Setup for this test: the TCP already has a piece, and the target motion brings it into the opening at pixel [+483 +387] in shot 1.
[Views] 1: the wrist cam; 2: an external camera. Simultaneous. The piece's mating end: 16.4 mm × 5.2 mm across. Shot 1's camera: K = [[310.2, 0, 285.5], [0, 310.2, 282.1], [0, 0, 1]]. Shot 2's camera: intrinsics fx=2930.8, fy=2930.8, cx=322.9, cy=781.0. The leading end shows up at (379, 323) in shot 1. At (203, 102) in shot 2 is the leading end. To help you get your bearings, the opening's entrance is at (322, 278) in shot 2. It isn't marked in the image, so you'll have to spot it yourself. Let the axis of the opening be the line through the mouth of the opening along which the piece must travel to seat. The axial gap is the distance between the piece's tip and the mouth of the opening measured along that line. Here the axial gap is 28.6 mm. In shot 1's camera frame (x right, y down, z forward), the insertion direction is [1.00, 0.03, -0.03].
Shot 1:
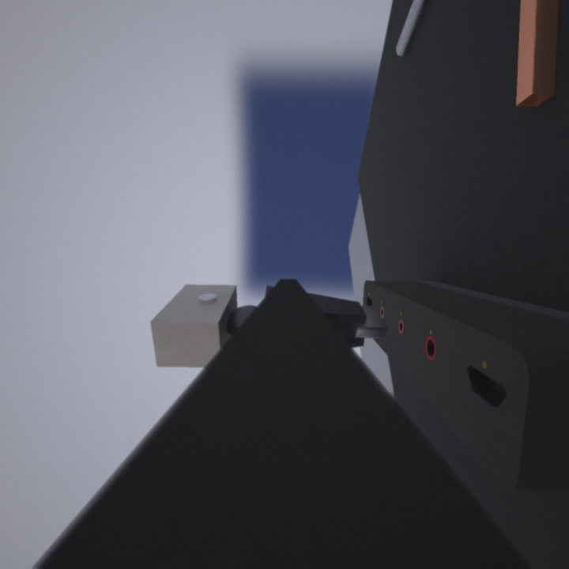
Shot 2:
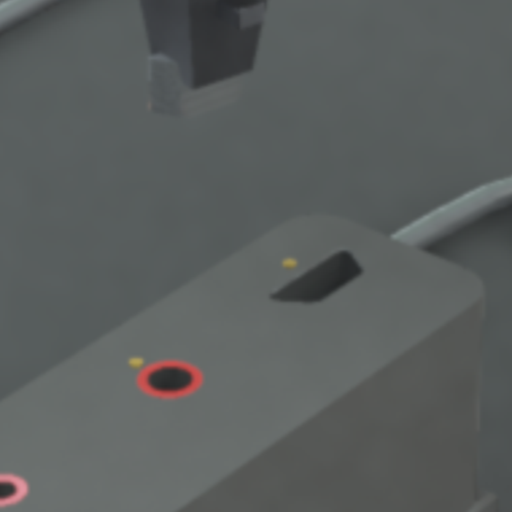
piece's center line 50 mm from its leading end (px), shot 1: (221, 321)
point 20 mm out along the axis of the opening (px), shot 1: (413, 384)
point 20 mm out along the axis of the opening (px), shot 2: (322, 164)
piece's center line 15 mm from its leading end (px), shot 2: (202, 9)
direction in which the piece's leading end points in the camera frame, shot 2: [-0.02, 0.76, 0.65]
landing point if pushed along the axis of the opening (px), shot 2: (208, 268)
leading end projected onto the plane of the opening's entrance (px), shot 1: (471, 326)
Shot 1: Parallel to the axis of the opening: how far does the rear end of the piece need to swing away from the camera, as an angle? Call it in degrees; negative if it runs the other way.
1
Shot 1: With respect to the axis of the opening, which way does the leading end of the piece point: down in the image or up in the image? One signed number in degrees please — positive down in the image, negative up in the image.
-1
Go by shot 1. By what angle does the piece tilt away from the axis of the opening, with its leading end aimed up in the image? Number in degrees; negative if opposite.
1
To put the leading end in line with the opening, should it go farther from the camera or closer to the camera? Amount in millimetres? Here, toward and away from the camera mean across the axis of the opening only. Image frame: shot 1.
closer, 3.3 mm
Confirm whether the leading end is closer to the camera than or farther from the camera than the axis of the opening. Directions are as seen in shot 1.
farther
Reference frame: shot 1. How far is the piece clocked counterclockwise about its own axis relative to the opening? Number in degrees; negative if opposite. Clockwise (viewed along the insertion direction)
-13
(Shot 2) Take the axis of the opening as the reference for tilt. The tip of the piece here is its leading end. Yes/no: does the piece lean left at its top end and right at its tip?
no
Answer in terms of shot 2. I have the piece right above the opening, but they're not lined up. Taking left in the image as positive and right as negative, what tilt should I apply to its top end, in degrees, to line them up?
2°
